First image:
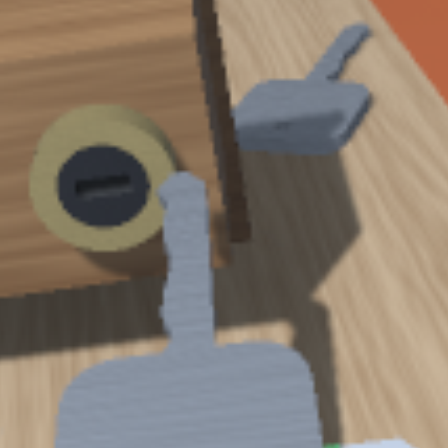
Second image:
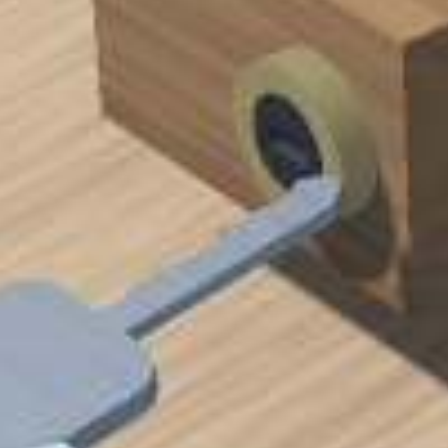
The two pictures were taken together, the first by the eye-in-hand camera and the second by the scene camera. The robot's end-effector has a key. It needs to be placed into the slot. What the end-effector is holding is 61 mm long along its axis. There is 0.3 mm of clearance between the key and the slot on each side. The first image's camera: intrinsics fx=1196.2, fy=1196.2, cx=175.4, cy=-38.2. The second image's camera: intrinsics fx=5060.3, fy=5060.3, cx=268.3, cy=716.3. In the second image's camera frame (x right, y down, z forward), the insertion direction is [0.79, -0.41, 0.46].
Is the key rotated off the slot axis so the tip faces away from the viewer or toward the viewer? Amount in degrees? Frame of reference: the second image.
toward, 5.3 degrees

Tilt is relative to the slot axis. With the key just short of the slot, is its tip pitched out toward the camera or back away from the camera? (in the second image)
Out toward the camera

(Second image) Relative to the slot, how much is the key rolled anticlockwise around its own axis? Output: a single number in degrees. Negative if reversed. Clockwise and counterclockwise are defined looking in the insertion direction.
-0.2

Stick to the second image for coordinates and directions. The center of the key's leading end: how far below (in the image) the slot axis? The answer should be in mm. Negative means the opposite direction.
6.6

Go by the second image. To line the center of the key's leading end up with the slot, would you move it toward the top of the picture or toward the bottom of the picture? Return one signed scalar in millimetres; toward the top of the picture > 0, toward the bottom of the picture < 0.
6.6

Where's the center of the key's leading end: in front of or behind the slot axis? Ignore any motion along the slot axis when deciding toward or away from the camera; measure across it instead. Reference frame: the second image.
in front

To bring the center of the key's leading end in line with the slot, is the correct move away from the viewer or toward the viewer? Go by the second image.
away
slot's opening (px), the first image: (103, 186)
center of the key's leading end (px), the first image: (180, 179)
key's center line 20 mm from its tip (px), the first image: (183, 279)
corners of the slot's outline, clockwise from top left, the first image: (74, 181), (128, 173), (132, 192), (77, 199)
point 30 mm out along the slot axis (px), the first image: (88, 317)
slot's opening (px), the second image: (287, 145)
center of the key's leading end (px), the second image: (337, 186)
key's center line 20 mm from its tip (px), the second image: (199, 270)
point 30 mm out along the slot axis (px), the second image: (77, 241)
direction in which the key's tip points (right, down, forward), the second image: [0.78, -0.51, 0.37]
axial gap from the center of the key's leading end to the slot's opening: 1.3 mm
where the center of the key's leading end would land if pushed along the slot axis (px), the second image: (346, 182)
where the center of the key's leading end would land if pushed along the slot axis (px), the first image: (180, 174)
